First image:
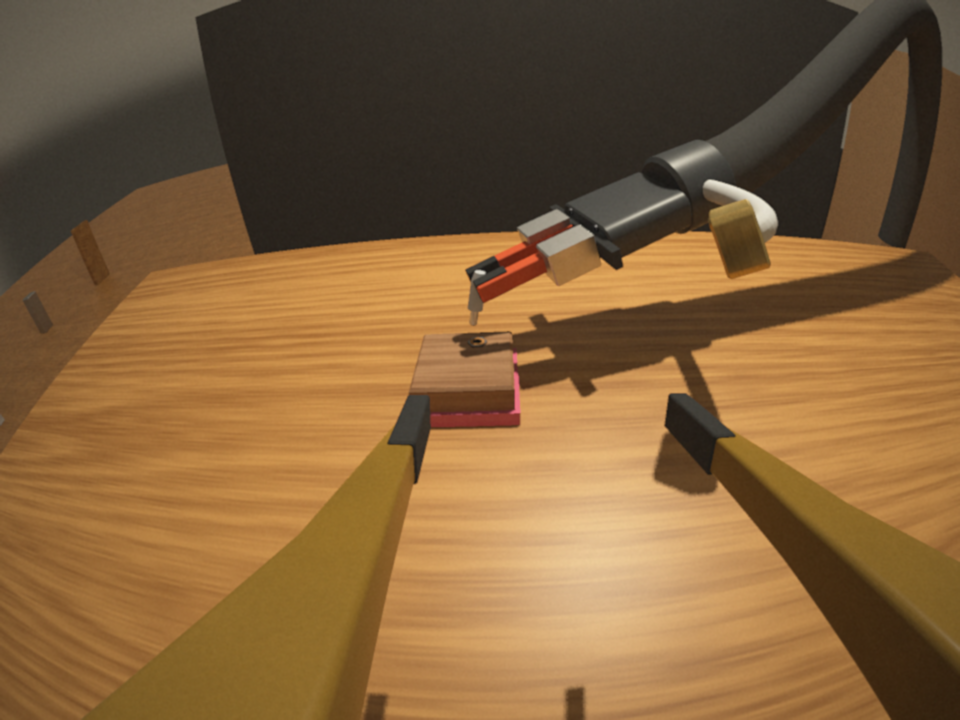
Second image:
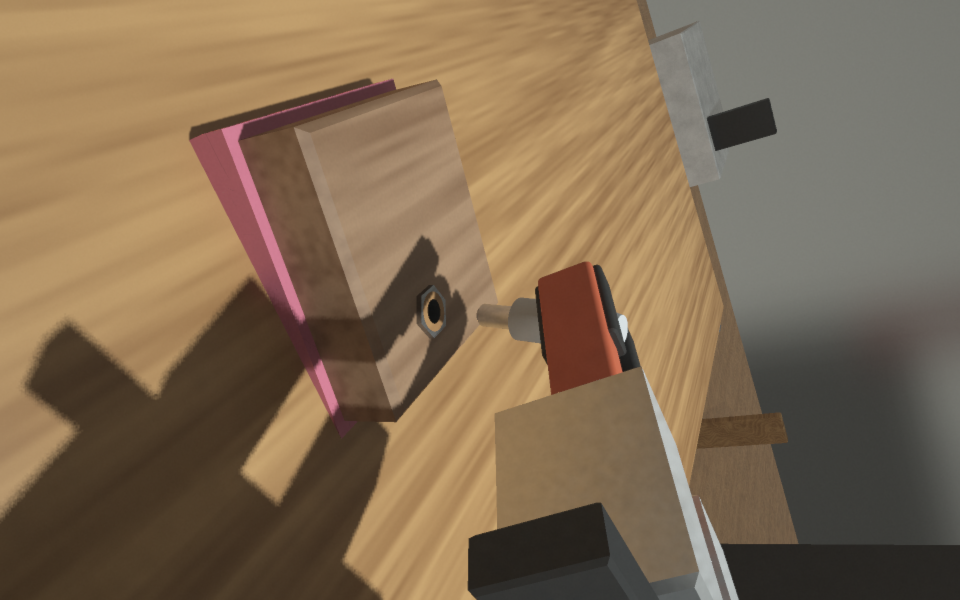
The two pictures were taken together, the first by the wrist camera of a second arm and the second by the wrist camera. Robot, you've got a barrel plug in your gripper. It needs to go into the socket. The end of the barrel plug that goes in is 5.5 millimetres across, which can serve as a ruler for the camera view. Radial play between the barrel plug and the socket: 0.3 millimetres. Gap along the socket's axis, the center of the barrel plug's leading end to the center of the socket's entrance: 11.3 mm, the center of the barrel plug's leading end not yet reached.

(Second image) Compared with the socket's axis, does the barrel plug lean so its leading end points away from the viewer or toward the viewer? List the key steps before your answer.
If it were straight, the barrel plug would be seen about 63° from end-on
It's seen about 55° from end-on
Its rear end leans 63 - 55 = 8° toward the viewer, so its leading end points away from the viewer
So: Away
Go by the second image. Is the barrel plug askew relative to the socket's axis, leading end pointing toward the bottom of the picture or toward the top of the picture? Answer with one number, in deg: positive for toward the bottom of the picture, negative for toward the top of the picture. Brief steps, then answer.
Leading end at (481, 314)
30 mm back along its center line: (594, 327)
If it were straight, that would be at (601, 307)
The difference has a component of 19.0 px toward the bottom of the picture
At about 4.59 px/mm, that's 19.0 / 4.59 = 4.1 mm
Its rear end leans asin(4.1 / 30) = 8° that way, so its leading end points toward the top of the picture
So: -8
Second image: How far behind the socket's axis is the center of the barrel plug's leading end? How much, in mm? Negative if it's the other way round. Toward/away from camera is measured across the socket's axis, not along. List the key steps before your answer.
The second image: leading end at (481, 314), socket at (433, 311)
The first image: leading end at (472, 324), socket at (477, 341)
Let g be the gap along the axis, d the offset away from the second image's camera, and s the offset downward in the second image
s ≈ 1.5 mm
In the second image it looks 11.3 mm out along the axis: 0.85 g + 0.52 d = 11.3
In the first image it looks -2.0 mm across the axis (right is positive): -0.88 d + 0.48 s = -2.0
Solving: g = 11.4 mm, d = 3.1 mm
So: 3.1
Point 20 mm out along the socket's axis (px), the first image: (475, 314)
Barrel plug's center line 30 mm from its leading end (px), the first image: (478, 281)
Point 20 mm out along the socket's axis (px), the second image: (507, 306)
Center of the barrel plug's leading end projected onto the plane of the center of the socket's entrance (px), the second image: (440, 317)
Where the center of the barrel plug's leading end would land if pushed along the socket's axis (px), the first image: (474, 339)
